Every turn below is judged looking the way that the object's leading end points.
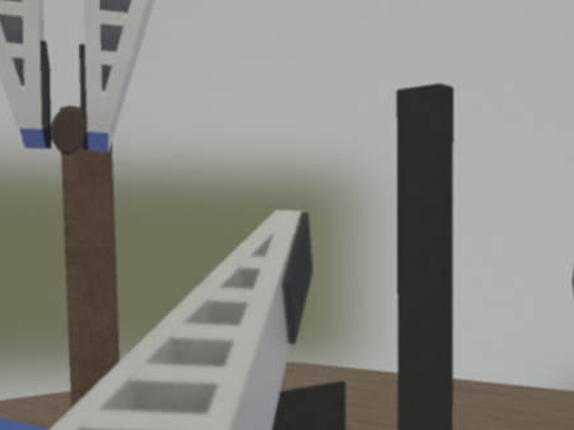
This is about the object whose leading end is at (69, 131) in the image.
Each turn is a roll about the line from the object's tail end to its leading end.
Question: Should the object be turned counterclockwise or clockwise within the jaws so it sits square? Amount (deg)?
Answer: 11° clockwise

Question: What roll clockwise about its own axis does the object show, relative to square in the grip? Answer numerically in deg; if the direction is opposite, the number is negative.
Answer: -11
